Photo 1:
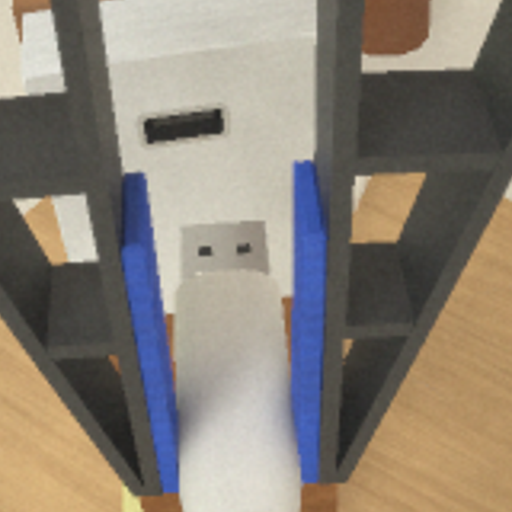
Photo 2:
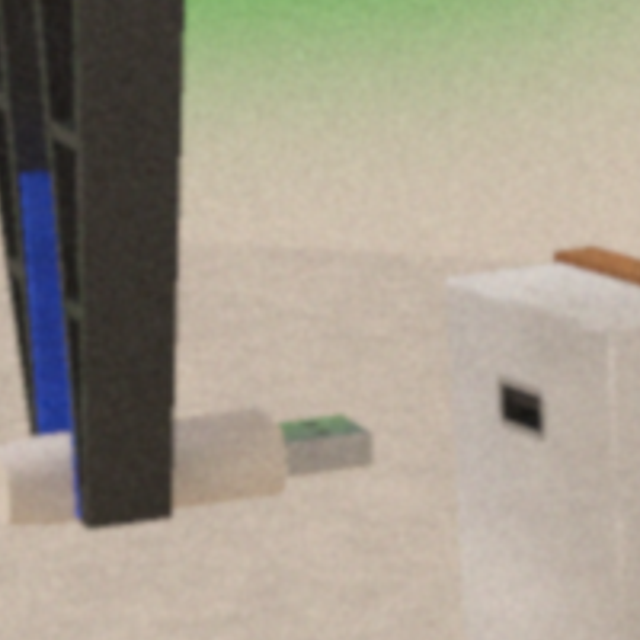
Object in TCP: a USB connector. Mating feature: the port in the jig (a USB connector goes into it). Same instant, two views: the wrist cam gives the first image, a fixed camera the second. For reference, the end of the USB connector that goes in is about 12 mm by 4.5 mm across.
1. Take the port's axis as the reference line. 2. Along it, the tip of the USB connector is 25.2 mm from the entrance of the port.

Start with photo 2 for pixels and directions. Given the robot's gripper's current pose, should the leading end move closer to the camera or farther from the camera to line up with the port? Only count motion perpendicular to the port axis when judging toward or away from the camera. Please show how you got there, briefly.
Photo 2: leading end at (358, 439), port at (521, 408)
Photo 1: leading end at (223, 232), port at (183, 126)
Let g be the gap along the axis, d the offset away from photo 2's camera, and s the offset downward in photo 2
s ≈ 0.9 mm
In photo 2 it looks 21.7 mm out along the axis: 0.91 g + 0.42 d = 21.7
In photo 1 it looks 3.0 mm across the axis (right is positive): -0.98 d + 0.2 s = 3.0
Solving: g = 25.2 mm, d = -2.9 mm
Final answer: farther
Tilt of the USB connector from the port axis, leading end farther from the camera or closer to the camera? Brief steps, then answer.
If it were straight, the USB connector would be seen about 68° from end-on
It's seen about 72° from end-on
Its tail end leans 72 - 68 = 4° farther from the camera, so its leading end points closer to the camera
Final answer: closer
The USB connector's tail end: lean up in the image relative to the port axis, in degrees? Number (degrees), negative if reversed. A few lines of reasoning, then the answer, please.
Leading end at (358, 439)
30 mm back along its center line: (138, 468)
If it were straight, that would be at (144, 471)
The difference has a component of 3.8 px up in the image
At about 7.78 px/mm, that's 3.8 / 7.78 = 0.5 mm
Its tail end leans asin(0.5 / 30) = 1° that way, so its leading end points down in the image
Final answer: 1
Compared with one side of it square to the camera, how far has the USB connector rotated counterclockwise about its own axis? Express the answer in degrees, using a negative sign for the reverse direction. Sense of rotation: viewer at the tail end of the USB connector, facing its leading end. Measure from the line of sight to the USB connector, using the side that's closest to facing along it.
-15
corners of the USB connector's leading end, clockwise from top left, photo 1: (179, 224), (265, 218), (265, 241), (182, 247)
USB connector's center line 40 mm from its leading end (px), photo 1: (239, 470)
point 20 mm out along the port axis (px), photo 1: (197, 210)
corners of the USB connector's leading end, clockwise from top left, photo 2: (343, 413), (372, 432), (374, 465), (344, 446)
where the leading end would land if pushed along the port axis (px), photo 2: (531, 413)
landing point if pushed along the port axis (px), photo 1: (202, 124)
